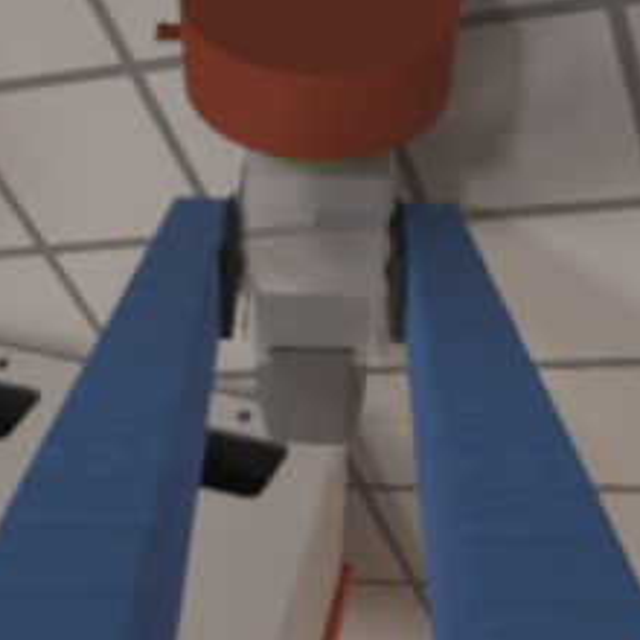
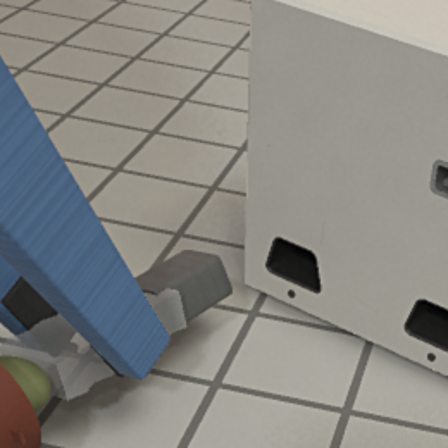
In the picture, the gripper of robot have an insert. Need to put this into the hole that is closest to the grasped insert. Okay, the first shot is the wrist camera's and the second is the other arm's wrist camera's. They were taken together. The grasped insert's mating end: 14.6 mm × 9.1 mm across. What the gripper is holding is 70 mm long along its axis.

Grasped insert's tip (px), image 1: (310, 417)
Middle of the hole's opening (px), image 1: (228, 462)
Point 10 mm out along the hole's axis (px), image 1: (226, 422)
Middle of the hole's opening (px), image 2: (293, 263)
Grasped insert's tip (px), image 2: (206, 270)
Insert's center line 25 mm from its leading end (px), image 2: (125, 318)
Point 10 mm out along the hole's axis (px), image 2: (267, 281)
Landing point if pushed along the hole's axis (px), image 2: (252, 242)
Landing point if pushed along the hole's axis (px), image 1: (308, 484)

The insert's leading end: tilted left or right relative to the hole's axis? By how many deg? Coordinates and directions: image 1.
0°

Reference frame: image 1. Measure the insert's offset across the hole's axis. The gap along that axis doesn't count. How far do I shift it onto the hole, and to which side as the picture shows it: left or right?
11 mm to the left

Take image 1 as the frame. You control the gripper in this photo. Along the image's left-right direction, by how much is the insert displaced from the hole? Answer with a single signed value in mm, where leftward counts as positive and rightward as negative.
-11 mm

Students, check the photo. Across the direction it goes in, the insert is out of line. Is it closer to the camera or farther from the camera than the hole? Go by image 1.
Closer

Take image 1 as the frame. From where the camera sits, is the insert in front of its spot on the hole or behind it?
in front

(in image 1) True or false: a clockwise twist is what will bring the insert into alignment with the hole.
True

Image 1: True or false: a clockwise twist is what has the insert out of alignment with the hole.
False

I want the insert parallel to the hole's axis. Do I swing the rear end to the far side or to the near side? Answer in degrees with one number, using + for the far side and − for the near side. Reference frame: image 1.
0
